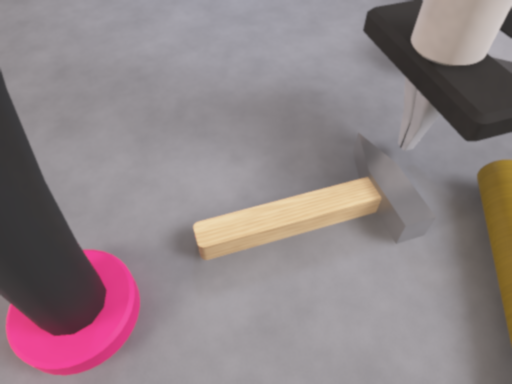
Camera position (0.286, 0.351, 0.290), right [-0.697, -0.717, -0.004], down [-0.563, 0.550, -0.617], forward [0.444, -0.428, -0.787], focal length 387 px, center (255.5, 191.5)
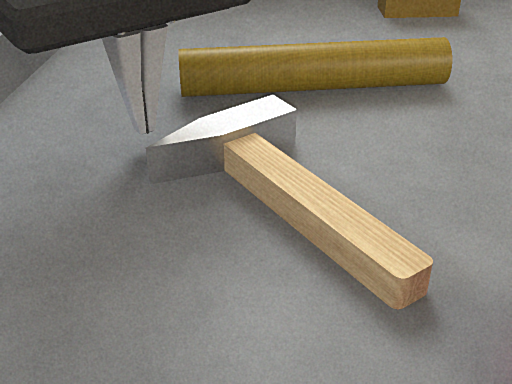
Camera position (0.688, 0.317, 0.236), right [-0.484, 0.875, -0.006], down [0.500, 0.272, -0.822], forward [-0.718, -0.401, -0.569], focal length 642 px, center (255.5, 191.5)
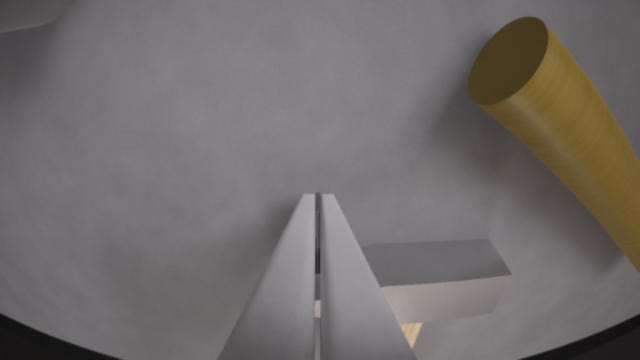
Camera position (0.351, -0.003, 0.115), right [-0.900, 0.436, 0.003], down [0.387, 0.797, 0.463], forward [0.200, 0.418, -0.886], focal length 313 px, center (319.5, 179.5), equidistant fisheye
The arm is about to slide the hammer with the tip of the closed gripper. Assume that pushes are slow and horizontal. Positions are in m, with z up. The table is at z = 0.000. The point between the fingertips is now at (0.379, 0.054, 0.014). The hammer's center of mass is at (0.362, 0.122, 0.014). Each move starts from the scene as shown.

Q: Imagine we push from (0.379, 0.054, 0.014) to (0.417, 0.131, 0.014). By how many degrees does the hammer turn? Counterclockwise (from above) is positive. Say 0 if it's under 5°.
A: 41

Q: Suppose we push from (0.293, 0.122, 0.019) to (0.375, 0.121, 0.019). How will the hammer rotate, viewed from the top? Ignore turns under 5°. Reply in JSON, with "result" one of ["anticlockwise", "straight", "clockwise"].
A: {"result": "straight"}

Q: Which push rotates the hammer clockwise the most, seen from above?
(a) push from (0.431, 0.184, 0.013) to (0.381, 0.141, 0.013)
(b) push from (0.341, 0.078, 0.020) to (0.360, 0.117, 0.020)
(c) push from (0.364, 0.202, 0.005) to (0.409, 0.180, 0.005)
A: (c)

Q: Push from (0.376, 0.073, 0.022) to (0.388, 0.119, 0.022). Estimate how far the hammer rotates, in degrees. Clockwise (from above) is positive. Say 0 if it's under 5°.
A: -33

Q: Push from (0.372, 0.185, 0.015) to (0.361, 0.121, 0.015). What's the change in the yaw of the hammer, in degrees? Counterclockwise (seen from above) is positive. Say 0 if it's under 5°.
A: -12

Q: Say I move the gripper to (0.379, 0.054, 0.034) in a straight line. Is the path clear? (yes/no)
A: yes

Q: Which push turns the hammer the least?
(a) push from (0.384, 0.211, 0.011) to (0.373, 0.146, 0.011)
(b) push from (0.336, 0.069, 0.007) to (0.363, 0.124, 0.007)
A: (b)

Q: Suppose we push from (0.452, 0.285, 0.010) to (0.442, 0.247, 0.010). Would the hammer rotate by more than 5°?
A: No.

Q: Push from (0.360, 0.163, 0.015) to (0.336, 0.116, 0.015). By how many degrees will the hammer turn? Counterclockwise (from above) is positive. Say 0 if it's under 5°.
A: 27

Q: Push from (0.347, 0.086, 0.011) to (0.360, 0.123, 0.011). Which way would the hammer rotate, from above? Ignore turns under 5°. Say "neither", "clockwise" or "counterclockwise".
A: neither
